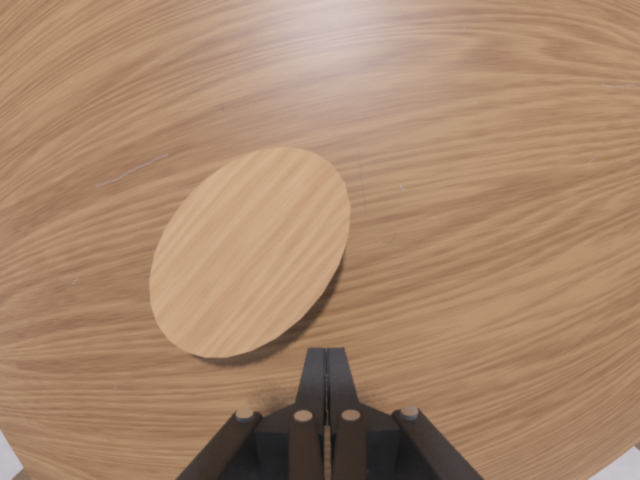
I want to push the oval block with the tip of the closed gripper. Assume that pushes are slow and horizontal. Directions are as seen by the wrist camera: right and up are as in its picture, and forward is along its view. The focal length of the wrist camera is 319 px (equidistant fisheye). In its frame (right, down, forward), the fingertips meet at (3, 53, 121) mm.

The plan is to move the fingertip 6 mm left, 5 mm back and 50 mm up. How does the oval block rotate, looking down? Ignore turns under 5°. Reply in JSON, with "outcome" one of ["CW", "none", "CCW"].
{"outcome": "CCW"}

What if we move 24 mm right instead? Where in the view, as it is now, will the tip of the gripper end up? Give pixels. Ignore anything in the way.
(386, 369)
